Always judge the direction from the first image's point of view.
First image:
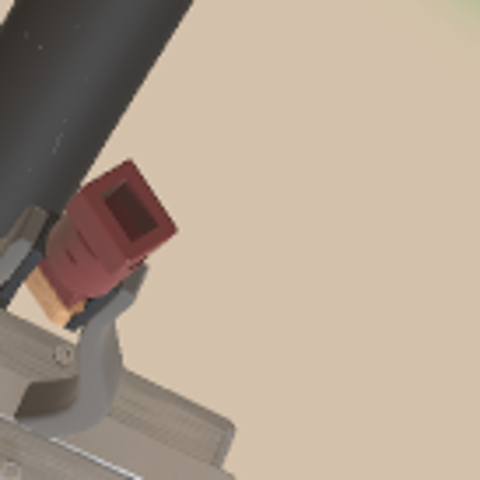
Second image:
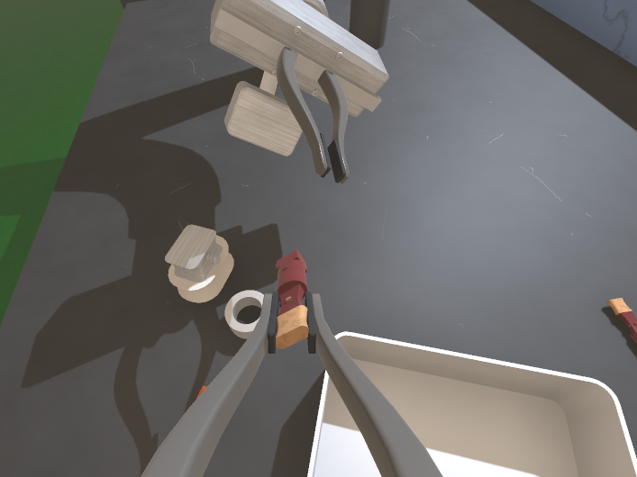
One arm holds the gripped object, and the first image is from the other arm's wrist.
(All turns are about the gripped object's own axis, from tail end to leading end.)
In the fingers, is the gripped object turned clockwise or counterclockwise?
Clockwise
